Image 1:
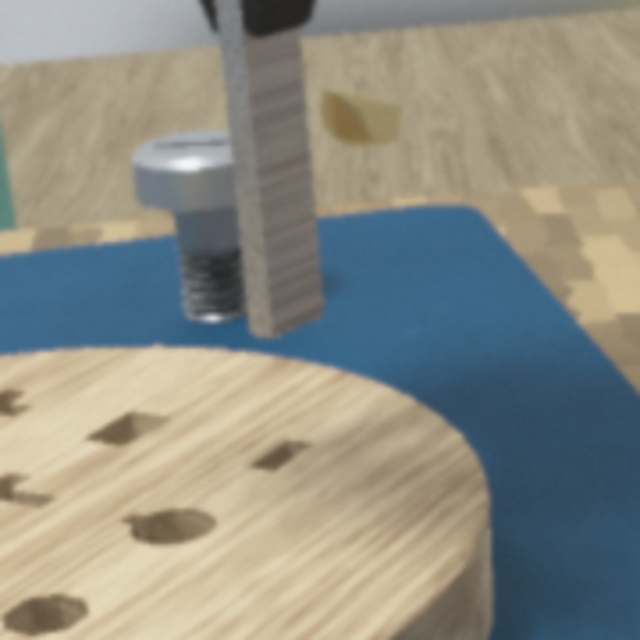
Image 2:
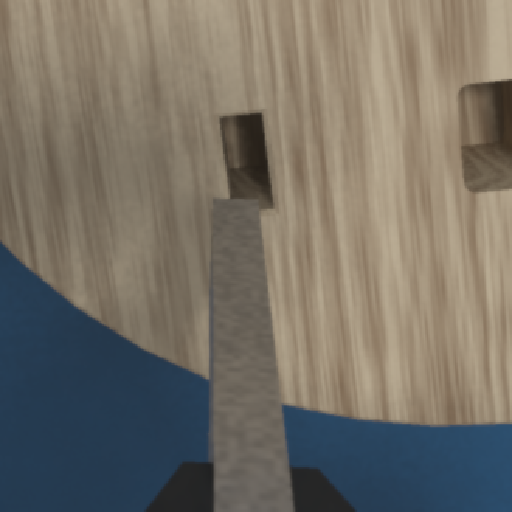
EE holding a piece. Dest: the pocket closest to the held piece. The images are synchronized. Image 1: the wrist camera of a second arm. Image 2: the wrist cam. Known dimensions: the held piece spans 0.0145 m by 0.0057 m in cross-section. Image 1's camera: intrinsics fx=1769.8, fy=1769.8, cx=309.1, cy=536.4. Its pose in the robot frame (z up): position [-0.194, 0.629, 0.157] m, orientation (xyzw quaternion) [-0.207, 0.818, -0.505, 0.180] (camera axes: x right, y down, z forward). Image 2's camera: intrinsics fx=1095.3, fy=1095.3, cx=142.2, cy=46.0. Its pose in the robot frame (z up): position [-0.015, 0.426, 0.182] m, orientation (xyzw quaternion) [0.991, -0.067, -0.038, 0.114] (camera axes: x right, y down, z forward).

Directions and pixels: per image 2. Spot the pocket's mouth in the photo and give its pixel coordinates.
[246, 165]
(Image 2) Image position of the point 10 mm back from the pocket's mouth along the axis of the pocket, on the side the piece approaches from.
[249, 189]
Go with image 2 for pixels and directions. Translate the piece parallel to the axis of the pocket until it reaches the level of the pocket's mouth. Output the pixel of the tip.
[229, 182]
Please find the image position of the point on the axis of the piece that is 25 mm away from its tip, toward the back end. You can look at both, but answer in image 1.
[275, 192]
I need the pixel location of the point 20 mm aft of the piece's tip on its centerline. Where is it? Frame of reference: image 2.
[237, 327]
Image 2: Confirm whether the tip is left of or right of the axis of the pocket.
Left
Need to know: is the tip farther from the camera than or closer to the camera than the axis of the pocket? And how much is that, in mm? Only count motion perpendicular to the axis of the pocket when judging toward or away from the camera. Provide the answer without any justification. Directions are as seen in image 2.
2 mm farther
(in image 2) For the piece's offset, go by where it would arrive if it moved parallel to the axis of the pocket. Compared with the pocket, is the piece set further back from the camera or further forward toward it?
Further back
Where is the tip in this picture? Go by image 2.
[233, 251]
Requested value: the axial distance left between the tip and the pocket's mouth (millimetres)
25
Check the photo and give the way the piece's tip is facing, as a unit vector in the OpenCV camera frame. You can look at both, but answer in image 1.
[0.09, 0.90, 0.42]
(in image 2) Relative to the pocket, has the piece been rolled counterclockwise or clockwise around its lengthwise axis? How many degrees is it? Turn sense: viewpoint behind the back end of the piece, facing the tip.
9 degrees clockwise
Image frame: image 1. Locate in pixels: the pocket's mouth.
[280, 452]
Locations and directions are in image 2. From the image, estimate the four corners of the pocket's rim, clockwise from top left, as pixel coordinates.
[219, 118], [262, 113], [274, 210], [231, 215]
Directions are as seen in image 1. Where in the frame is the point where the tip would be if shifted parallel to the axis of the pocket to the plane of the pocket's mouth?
[299, 450]
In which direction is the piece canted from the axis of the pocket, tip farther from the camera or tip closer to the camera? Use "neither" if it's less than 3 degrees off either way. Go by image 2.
neither
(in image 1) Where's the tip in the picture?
[287, 325]
